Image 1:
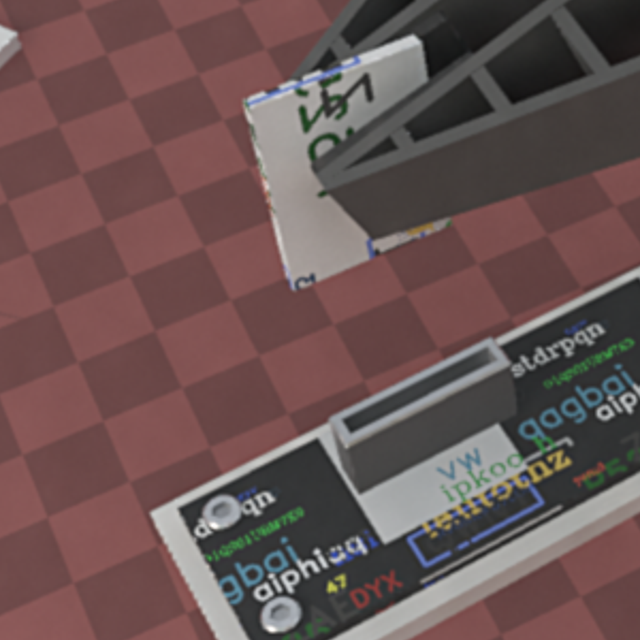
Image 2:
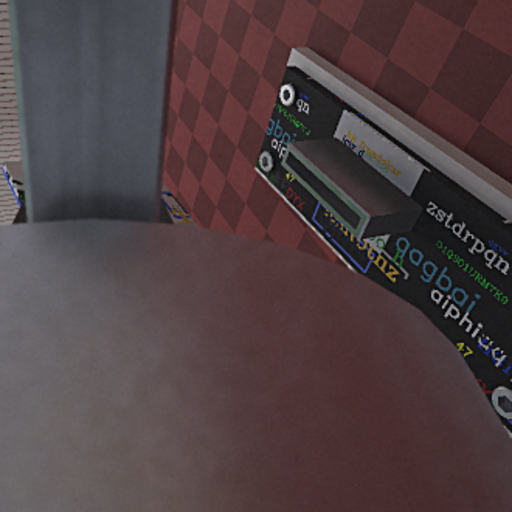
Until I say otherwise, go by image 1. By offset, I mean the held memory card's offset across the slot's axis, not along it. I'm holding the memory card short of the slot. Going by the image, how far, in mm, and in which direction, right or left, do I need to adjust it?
3 mm, right
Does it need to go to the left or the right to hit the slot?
right
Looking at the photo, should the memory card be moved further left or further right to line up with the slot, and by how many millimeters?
Further right, 3 mm
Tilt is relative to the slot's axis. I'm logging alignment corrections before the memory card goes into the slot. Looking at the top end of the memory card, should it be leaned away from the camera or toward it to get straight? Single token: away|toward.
toward
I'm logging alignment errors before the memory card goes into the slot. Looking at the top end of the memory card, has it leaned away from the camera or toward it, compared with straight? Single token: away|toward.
away
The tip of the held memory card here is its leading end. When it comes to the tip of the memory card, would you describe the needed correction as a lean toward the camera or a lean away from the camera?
Away
